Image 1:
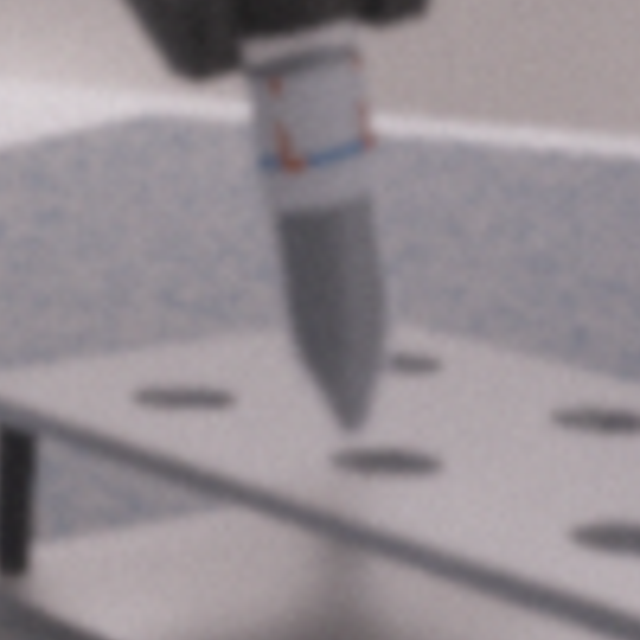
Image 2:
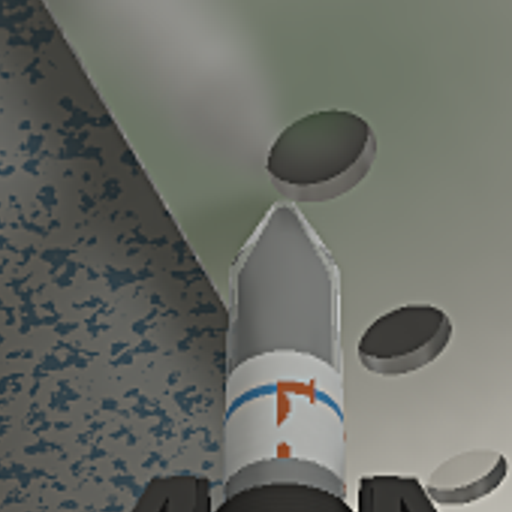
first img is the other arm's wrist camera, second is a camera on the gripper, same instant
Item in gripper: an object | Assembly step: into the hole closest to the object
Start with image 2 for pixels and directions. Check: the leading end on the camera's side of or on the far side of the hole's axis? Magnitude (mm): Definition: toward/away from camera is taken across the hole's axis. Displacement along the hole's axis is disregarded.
Far side, 1.2 mm
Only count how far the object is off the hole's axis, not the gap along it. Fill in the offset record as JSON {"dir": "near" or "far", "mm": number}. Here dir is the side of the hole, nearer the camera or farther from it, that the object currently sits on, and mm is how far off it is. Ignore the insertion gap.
{"dir": "far", "mm": 1.2}
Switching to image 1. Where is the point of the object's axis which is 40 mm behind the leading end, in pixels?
(297,21)
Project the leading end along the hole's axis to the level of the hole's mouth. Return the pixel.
(351,472)
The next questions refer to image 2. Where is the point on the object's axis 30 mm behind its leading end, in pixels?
(284,439)
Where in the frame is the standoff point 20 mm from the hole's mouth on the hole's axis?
(377,296)
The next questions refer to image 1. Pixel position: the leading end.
(355,436)
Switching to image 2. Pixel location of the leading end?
(284,210)
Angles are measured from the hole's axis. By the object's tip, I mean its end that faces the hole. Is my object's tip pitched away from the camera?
Yes.
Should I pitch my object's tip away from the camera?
No.
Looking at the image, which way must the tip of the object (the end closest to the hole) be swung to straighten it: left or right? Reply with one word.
left
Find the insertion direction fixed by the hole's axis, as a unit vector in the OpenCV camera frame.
[-0.24, -0.80, 0.55]
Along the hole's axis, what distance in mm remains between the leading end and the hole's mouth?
3.6 mm
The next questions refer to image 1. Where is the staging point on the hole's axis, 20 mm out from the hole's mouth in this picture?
(408,258)
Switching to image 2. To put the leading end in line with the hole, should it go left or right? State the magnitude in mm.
Right, 5.4 mm
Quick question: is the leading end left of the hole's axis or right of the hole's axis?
Left
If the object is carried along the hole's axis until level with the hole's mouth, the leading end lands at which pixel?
(275,186)
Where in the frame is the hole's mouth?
(322,157)
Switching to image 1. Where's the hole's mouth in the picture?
(386,462)
